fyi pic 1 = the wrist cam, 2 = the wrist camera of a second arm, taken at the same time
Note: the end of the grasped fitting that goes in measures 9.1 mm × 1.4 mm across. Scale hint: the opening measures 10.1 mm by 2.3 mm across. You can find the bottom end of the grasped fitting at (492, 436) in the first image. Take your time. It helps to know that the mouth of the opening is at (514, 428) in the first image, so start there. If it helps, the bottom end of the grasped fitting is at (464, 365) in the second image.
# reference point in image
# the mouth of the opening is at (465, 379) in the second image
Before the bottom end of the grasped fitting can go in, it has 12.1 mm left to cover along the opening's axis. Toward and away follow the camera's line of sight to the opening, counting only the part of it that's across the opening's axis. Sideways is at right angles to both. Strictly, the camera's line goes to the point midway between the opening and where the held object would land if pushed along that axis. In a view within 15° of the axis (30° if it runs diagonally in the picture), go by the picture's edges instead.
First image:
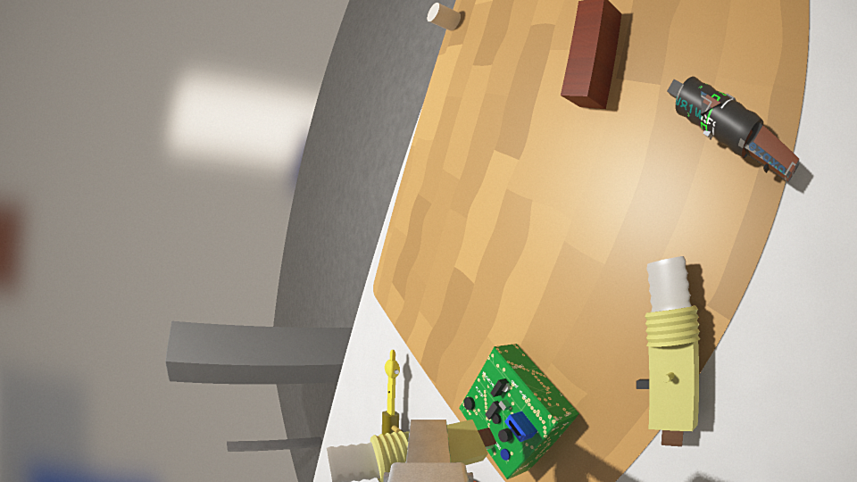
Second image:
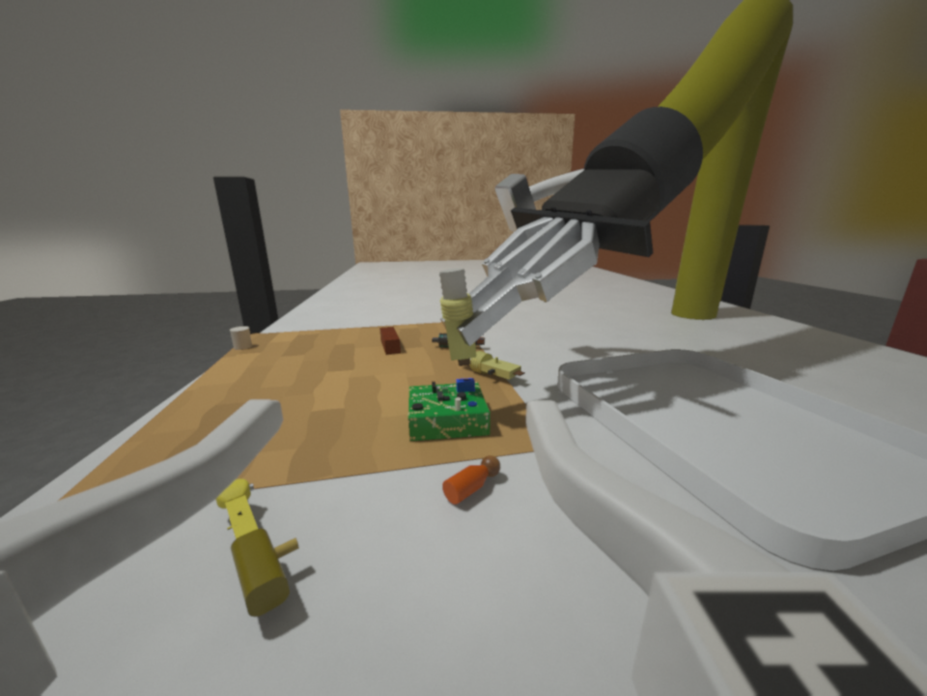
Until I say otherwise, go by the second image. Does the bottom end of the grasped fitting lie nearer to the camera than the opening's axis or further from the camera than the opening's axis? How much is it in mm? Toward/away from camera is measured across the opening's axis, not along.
nearer, 2 mm

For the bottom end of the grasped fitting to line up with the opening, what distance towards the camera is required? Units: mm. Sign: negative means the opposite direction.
-2

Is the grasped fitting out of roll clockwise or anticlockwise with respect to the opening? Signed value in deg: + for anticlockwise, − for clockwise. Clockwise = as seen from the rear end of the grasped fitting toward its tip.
-3.8

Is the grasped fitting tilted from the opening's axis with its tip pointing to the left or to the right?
right

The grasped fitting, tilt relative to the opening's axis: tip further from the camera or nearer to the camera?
further

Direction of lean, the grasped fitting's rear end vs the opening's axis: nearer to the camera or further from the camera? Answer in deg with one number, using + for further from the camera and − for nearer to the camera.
-10.8

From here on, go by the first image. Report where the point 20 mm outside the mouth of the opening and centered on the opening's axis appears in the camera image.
(481, 439)

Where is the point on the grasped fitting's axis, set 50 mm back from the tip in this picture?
(382, 458)

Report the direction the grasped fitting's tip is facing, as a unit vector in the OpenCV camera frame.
[0.94, 0.00, 0.35]

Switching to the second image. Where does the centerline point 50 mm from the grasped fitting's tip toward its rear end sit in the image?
(455, 301)

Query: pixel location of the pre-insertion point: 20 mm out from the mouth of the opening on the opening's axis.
(465, 354)

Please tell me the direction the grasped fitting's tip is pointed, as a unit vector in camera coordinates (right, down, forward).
[0.12, 0.86, 0.50]

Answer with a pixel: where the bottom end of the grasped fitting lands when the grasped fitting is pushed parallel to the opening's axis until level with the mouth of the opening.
(464, 380)

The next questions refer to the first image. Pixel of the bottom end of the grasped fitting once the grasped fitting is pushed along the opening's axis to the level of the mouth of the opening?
(511, 429)
